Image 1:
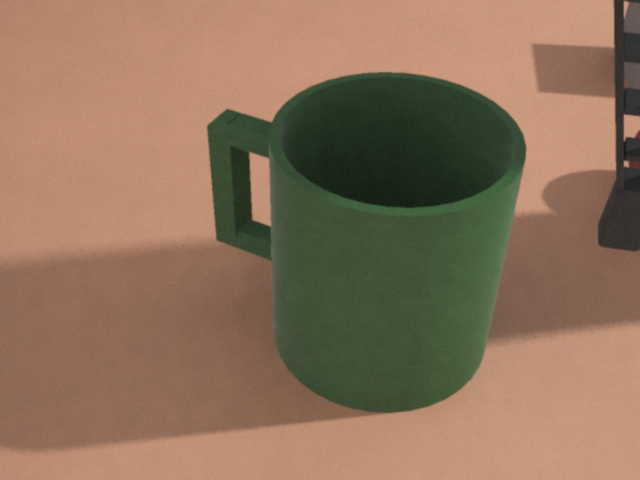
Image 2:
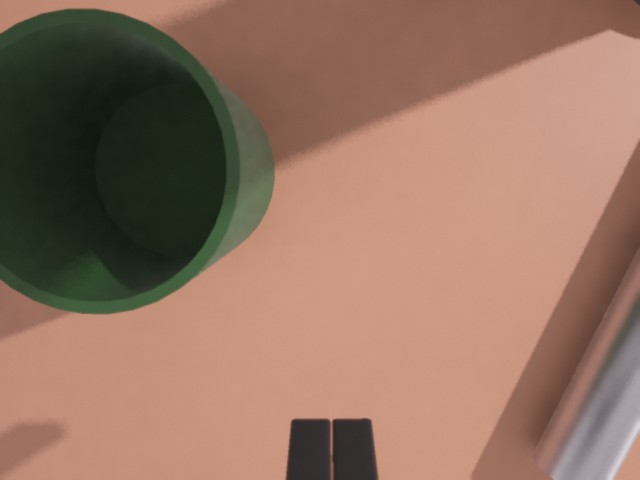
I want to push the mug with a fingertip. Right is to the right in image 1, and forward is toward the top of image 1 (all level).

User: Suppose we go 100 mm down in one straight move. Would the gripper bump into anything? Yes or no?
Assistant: No
